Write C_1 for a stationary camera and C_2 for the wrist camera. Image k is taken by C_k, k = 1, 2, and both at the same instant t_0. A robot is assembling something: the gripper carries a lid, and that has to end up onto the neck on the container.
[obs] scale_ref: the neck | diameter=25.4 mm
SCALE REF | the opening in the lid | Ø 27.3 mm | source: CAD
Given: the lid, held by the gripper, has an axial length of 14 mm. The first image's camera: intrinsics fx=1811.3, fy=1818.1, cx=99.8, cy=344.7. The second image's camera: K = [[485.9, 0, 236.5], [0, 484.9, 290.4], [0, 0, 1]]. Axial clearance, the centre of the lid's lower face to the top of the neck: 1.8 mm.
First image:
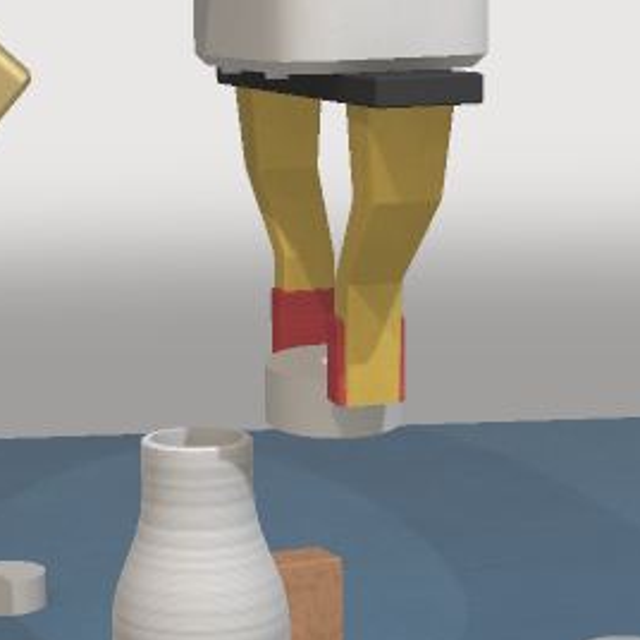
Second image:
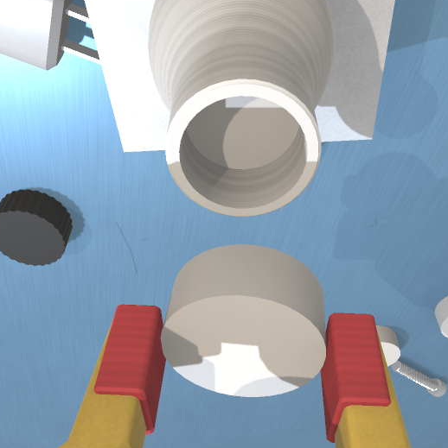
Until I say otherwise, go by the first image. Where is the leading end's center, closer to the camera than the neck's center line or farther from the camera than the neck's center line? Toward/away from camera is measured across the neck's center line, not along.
farther
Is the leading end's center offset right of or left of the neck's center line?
right
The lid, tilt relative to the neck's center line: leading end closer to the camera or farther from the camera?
farther
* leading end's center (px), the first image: (334, 418)
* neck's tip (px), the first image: (196, 437)
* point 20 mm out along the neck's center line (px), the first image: (194, 350)
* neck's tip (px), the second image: (243, 157)
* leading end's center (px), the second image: (247, 300)
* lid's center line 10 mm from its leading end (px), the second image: (243, 337)
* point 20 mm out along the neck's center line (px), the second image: (244, 239)
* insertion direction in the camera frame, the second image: [0.00, -0.74, 0.67]
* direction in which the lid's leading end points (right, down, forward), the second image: [0.10, -0.72, 0.69]
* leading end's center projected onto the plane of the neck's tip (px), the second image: (247, 294)
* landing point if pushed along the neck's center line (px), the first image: (334, 426)
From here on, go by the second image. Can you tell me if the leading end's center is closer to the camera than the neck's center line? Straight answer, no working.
no
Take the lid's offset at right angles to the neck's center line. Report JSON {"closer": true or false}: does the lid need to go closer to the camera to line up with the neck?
{"closer": true}
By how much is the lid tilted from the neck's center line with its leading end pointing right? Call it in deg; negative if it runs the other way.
+6
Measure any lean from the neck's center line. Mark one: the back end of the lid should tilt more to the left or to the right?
right
